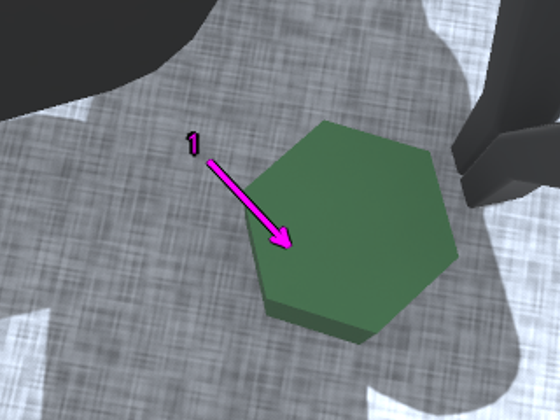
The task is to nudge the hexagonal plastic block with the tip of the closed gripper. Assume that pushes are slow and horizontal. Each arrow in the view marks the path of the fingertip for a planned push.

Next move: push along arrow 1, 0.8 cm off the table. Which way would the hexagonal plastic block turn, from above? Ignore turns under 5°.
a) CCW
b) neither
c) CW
a
